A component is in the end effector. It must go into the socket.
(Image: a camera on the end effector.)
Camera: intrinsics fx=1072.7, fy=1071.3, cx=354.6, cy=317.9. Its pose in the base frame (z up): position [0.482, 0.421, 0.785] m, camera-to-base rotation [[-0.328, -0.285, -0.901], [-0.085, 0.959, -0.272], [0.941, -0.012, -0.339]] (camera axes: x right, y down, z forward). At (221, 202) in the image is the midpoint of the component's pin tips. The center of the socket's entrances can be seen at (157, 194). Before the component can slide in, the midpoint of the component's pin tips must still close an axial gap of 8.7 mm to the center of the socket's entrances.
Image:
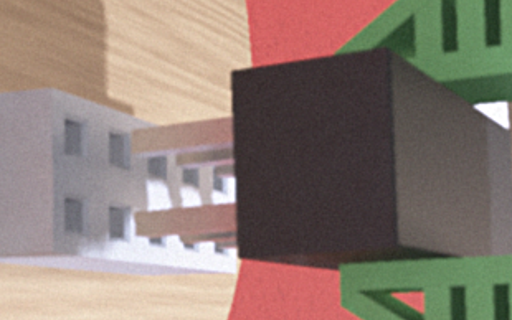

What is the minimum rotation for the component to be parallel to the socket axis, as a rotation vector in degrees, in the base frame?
[-1, -3, 0]
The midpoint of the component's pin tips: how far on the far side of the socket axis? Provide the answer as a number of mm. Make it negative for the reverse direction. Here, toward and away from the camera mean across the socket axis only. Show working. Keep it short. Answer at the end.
Leading end at (221, 202), socket at (157, 194)
Gap along the axis ≈ 8.7 mm
Pushed straight in, it lands at (152, 205)
Its miss has a component of 5.8 px to the near side
Scale that way ≈ 4.43 px/mm
Offset = 5.8 / 4.43 = 1.3 mm
Final answer: -1.3
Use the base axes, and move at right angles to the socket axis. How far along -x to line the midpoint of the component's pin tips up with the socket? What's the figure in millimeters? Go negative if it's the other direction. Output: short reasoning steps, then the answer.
Move toward the bottom of the picture ≈ -1.3 mm, along [-0.41, 0.91, 0.00]
Move to the far side ≈ 1.3 mm, along [-0.91, -0.41, 0.00]
x: -1.3 × -0.41 + 1.3 × -0.91 = -0.6 mm
Final answer: 0.6
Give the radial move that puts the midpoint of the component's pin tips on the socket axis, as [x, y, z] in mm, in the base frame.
[-0.7, -1.7, 0.0]
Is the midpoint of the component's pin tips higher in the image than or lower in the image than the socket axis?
lower
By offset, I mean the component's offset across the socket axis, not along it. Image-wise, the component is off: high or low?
Low
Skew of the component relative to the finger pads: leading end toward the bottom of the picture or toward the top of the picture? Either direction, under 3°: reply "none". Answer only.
none
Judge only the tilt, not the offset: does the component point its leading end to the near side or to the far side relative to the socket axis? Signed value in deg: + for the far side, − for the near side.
2
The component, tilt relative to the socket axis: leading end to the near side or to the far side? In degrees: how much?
far side, 2°
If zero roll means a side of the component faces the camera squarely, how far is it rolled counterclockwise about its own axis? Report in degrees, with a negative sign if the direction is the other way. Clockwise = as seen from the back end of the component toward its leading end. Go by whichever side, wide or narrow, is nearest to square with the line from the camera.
-9
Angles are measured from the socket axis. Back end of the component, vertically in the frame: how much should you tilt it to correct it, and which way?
2°, down
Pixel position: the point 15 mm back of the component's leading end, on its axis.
(344, 189)
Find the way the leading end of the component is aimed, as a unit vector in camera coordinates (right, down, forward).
[-0.92, 0.05, 0.38]
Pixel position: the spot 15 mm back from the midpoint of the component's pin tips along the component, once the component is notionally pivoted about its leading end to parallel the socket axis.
(347, 195)
